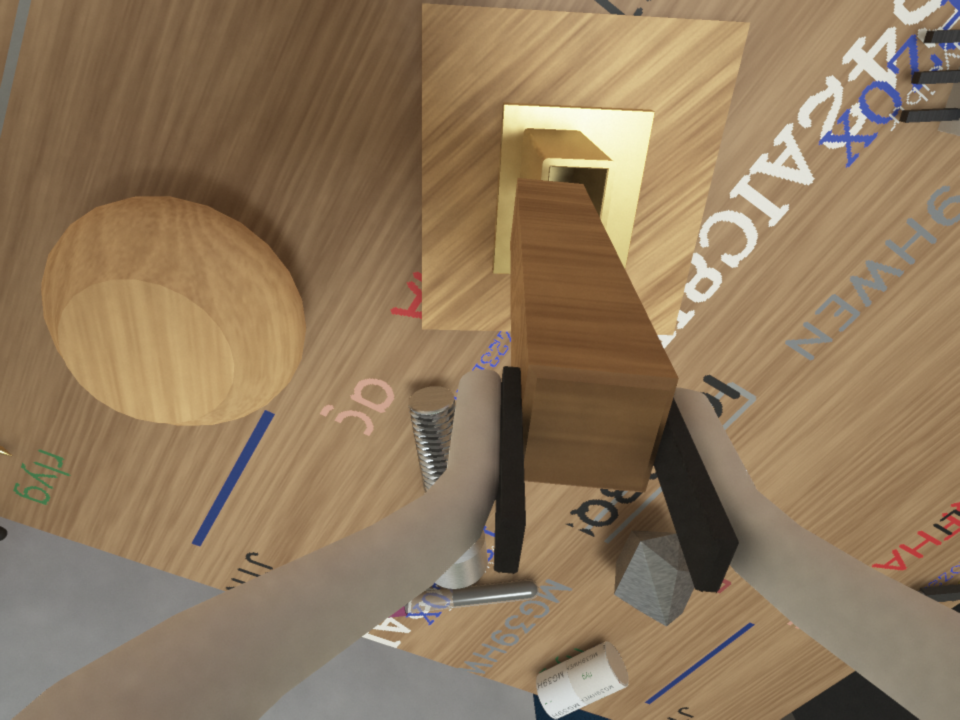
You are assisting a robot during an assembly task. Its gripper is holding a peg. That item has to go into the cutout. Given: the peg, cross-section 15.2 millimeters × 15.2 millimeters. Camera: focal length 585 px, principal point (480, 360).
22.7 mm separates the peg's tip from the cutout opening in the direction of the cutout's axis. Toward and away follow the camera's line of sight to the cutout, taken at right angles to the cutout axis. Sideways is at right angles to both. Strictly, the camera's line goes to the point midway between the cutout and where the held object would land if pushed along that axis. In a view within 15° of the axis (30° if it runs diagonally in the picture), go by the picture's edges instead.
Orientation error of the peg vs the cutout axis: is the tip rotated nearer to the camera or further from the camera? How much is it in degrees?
Further, 4°

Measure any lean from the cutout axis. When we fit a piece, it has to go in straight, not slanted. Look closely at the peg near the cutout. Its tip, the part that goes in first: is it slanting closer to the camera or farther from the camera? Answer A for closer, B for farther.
B

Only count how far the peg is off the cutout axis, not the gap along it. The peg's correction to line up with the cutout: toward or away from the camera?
Away

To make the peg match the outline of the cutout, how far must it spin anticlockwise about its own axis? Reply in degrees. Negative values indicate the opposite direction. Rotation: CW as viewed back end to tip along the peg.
2

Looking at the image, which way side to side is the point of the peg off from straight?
Right

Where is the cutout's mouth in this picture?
(575, 197)

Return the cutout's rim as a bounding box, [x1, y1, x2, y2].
[544, 167, 607, 225]

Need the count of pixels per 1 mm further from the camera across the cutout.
3.5

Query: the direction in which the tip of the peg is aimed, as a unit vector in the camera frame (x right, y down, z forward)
[0.04, -0.49, 0.87]

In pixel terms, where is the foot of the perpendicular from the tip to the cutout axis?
(592, 222)

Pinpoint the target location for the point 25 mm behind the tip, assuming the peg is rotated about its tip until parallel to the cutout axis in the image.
(562, 249)

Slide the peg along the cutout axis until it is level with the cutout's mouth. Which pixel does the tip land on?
(533, 188)
